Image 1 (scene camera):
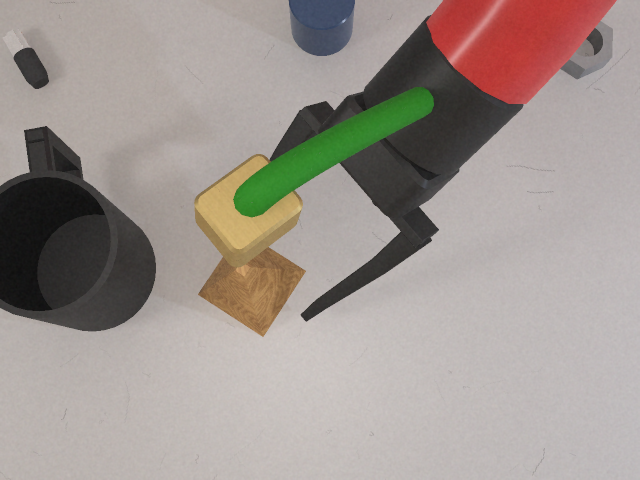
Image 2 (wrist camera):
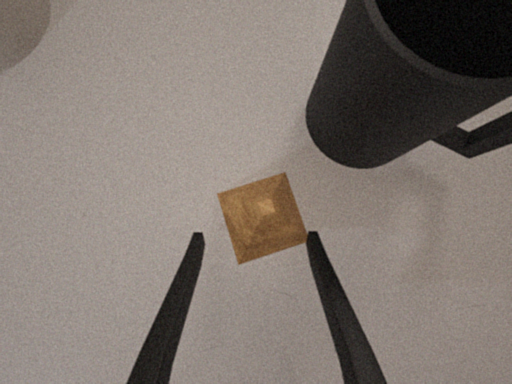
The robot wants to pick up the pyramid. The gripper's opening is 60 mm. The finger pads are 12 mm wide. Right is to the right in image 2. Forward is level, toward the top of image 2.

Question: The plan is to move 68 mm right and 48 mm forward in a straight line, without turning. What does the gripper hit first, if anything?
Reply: The pyramid
